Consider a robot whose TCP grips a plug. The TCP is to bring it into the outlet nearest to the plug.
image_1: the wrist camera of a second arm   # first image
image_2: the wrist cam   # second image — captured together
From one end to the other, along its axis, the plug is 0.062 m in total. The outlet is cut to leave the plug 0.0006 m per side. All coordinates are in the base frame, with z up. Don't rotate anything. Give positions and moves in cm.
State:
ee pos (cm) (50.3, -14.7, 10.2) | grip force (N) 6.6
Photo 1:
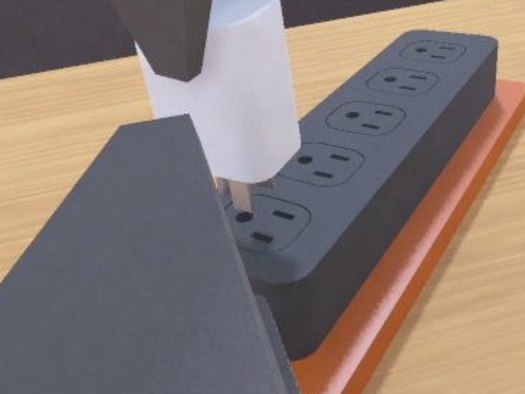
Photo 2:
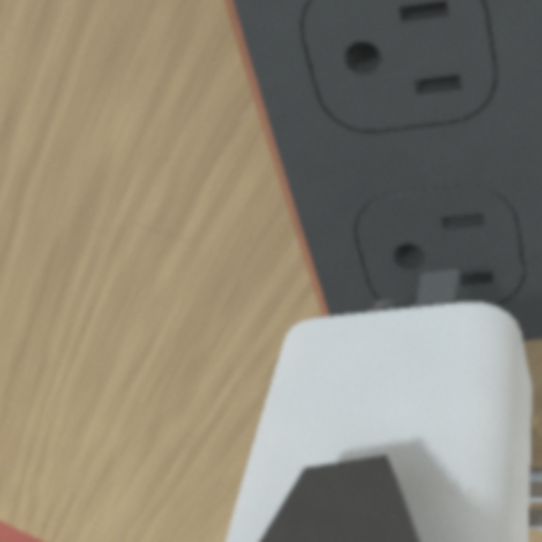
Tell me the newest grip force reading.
6.6 N
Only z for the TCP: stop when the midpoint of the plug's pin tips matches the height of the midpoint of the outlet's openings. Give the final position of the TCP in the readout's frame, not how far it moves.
(50.3, -14.7, 9.1)
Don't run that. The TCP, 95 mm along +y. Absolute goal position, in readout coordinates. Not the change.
(50.3, -5.2, 10.2)
